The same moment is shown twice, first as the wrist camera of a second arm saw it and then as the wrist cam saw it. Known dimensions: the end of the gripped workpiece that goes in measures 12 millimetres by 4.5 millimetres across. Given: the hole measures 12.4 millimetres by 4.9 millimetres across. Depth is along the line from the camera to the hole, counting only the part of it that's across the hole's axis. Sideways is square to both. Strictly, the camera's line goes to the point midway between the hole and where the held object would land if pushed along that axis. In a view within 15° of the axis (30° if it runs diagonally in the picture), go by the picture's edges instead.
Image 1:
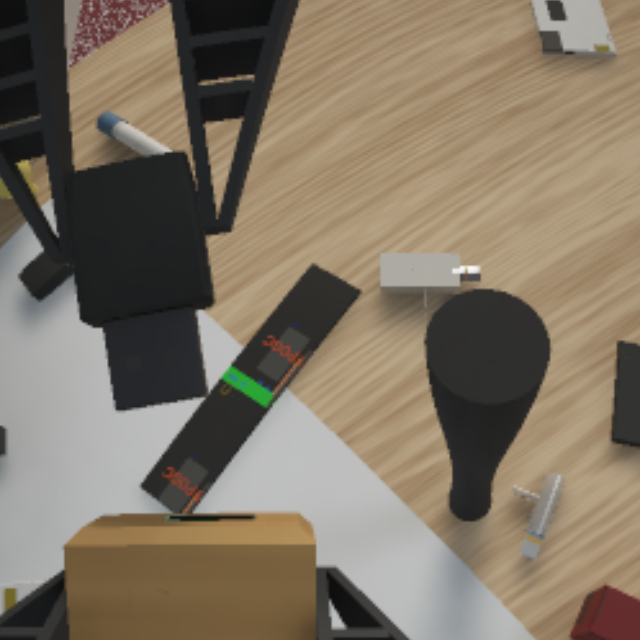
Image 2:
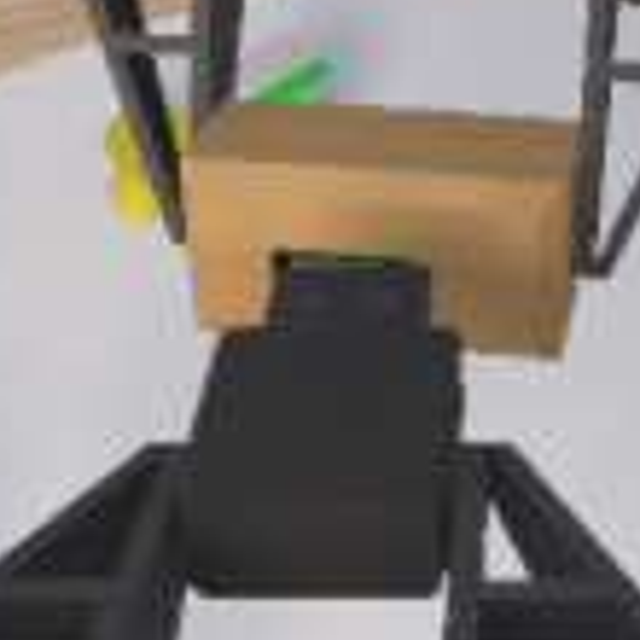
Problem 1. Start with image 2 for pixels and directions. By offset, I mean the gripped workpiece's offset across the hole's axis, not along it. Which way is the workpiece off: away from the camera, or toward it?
toward

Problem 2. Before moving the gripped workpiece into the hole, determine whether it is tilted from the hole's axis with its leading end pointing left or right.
Left

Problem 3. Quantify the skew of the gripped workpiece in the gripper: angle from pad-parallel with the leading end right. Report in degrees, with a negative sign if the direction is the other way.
0

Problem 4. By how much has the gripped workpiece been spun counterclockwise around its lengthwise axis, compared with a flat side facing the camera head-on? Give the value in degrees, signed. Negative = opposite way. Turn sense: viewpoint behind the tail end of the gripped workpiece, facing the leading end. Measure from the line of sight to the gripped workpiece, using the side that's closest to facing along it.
+12

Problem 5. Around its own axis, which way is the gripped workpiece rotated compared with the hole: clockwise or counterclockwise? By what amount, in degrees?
Counterclockwise, 1°

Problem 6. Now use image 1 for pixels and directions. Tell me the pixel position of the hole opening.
(210, 517)

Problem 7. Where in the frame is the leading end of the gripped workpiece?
(162, 403)

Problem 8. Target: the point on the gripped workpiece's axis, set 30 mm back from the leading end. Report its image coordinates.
(131, 186)

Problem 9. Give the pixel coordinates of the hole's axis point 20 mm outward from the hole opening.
(208, 377)

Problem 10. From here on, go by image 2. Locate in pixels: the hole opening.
(342, 280)

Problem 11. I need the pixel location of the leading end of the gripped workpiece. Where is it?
(356, 290)

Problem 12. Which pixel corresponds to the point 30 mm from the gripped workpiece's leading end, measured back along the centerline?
(316, 525)

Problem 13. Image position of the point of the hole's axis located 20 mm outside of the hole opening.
(283, 402)

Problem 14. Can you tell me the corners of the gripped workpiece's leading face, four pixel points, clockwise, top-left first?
(276, 265), (433, 263), (435, 315), (280, 316)

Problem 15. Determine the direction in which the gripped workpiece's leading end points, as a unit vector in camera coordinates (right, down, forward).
[0.00, -0.60, 0.80]

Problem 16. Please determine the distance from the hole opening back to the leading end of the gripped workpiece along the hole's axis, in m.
0.016 m

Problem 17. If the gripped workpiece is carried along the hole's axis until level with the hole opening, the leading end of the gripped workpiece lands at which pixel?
(399, 198)

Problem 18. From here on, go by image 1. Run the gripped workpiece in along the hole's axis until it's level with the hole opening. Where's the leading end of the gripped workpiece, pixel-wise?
(165, 527)

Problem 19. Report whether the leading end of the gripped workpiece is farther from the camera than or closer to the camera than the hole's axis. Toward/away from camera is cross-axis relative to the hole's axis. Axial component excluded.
Closer

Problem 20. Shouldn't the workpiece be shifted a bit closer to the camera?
No
